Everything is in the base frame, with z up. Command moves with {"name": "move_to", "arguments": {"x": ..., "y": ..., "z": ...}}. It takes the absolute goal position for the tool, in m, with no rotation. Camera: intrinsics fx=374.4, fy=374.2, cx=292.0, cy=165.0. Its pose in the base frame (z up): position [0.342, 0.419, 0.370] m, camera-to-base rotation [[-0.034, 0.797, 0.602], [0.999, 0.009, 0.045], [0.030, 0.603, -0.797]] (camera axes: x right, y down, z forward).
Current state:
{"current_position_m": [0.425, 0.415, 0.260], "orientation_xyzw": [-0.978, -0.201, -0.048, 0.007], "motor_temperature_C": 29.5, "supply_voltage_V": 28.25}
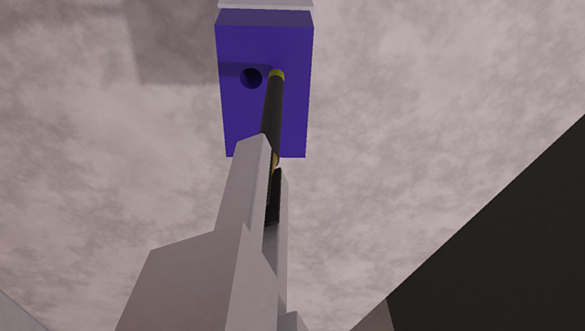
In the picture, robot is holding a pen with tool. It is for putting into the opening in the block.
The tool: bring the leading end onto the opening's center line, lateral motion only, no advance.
{"name": "move_to", "arguments": {"x": 0.430, "y": 0.399, "z": 0.260}}

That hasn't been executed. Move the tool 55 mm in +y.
{"name": "move_to", "arguments": {"x": 0.425, "y": 0.470, "z": 0.260}}
